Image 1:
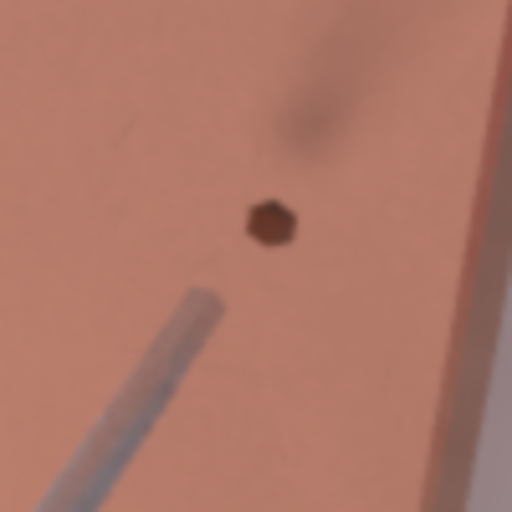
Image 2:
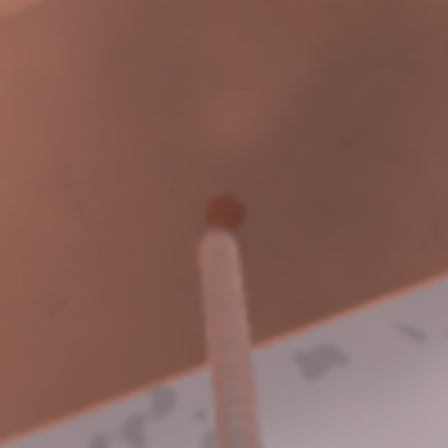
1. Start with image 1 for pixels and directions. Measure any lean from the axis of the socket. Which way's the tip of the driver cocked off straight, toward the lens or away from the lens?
Away

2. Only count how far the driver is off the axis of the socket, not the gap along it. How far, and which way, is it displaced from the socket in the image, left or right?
1.0 mm left

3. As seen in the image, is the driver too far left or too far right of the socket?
Too far left

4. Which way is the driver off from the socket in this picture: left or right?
left

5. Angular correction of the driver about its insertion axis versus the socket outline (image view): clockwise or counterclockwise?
counterclockwise

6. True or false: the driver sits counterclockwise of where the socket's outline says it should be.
False.
